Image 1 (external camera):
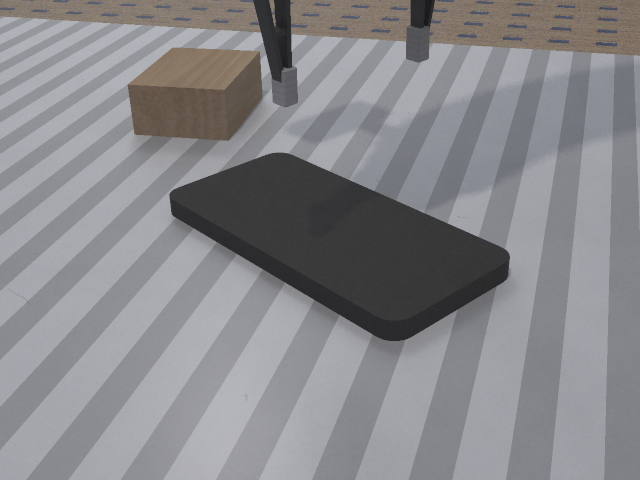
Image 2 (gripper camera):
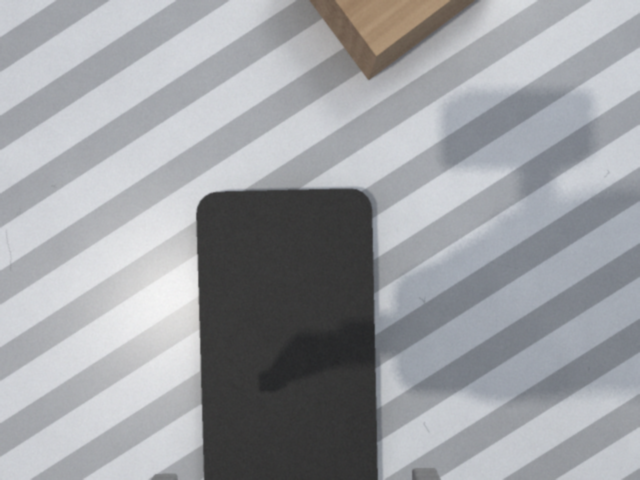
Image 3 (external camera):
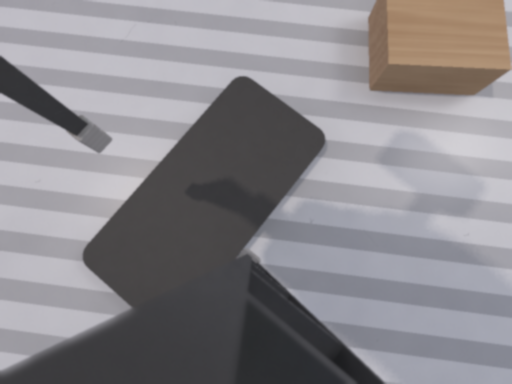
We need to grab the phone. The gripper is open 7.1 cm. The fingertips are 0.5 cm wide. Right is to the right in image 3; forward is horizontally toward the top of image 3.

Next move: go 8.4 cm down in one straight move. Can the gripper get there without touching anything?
No.
